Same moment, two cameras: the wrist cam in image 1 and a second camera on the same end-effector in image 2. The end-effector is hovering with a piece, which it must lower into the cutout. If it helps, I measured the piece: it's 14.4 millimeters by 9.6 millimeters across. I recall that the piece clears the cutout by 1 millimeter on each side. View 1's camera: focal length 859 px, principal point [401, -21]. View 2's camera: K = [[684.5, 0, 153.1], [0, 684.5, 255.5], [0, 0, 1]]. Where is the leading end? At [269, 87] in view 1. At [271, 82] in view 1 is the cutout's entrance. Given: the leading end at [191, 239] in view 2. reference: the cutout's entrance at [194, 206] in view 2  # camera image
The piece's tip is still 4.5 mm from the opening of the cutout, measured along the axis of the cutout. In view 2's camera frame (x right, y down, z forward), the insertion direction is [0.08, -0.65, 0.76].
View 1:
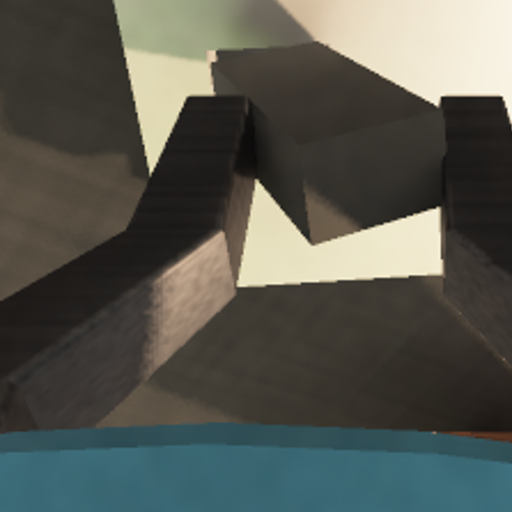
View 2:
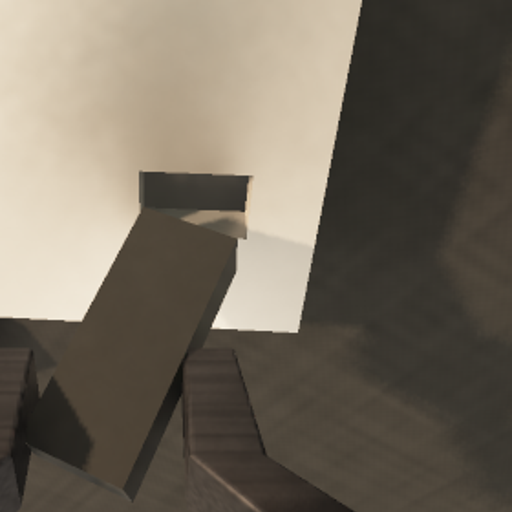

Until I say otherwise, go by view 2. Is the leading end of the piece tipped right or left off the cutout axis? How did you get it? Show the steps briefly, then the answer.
Leading end at [191, 239]
30 mm back along its center line: [98, 427]
If it were straight, that would be at [181, 405]
The difference has a component of 87.3 px left
At about 8.26 px/mm, that's 87.3 / 8.26 = 10.6 mm
Its tail end leans asin(10.6 / 30) = 21° that way, so its leading end points right
Answer: right
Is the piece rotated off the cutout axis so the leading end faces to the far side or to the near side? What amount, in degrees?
23 degrees to the near side
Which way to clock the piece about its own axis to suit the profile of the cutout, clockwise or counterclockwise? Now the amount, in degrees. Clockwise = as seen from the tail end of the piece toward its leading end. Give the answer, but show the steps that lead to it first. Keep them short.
Across its leading end, its midline runs from [146, 223] to [237, 255]
Matched to the cutout, that would run from [146, 223] to [237, 255]
So it's rolled about 0°
Answer: 0 degrees
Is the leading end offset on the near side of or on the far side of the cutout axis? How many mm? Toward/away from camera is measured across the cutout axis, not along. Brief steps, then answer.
View 2: leading end at [191, 239], cutout at [194, 206]
View 1: leading end at [269, 87], cutout at [271, 82]
Let g be the gap along the axis, d the offset away from view 2's camera, and s the offset to the right in view 2
s ≈ -0.2 mm
In view 2 it looks 4.8 mm out along the axis: 0.59 g + 0.81 d = 4.8
In view 1 it looks 0.6 mm out along the axis: 0.62 g - 0.78 d + 0.11 s = 0.6
Solving: g = 4.4 mm, d = 2.7 mm
Answer: 2.7 mm to the far side
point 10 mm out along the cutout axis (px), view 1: [267, 131]
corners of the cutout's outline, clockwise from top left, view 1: [205, 50], [329, 44], [333, 112], [215, 118]
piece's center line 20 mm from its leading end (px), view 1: [320, 128]
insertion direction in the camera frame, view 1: [-0.08, -0.52, 0.85]
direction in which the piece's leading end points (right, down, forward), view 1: [-0.42, -0.11, 0.90]
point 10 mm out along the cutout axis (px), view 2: [192, 249]
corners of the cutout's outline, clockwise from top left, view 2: [138, 171], [253, 175], [246, 239], [140, 234]
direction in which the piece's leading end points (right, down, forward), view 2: [0.42, -0.82, 0.39]
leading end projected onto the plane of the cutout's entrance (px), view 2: [192, 220]
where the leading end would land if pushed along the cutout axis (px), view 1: [271, 66]
